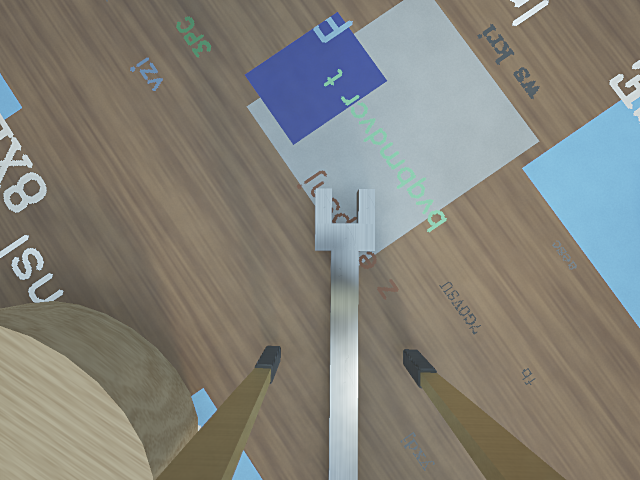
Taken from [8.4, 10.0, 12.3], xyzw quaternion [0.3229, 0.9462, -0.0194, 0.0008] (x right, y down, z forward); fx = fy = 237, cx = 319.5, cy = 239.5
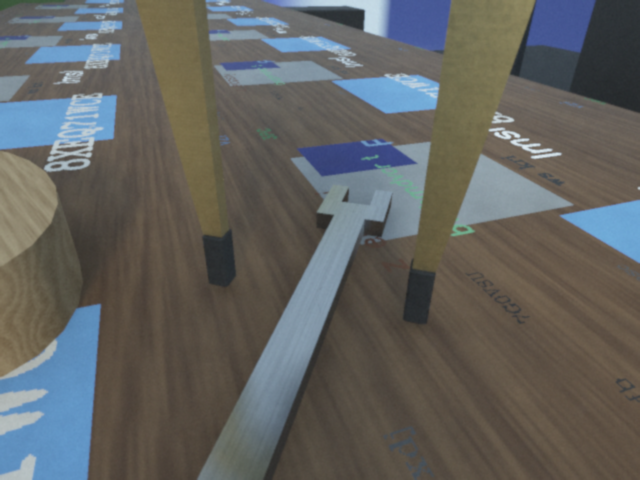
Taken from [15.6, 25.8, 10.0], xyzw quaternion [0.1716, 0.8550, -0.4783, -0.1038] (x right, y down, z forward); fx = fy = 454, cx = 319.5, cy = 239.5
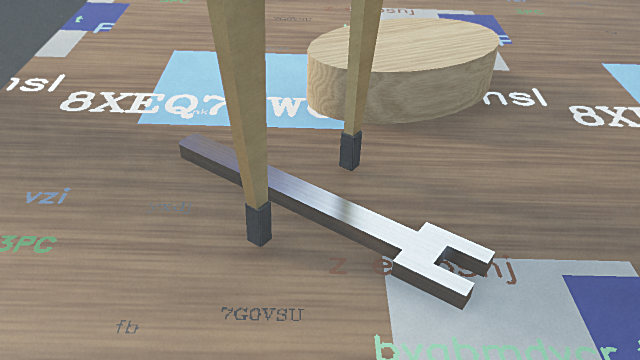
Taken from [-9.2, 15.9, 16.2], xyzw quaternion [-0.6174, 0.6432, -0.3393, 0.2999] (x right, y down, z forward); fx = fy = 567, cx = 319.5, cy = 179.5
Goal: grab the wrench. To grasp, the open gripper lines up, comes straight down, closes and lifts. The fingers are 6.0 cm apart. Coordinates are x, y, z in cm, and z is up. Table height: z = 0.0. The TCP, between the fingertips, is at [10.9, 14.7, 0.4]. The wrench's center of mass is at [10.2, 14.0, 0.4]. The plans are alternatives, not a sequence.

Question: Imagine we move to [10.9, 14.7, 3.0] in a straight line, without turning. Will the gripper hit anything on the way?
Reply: No.

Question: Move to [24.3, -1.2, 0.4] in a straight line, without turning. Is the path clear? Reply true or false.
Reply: false

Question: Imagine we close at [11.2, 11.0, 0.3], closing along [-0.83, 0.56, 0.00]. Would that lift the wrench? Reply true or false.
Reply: false

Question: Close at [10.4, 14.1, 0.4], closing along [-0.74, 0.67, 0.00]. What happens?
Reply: It's held firmly, and lifts cleanly.

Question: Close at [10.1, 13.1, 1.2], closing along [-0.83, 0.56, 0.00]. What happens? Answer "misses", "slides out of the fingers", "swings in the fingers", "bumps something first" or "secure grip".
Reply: misses

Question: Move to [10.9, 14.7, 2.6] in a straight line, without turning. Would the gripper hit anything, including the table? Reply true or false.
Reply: false
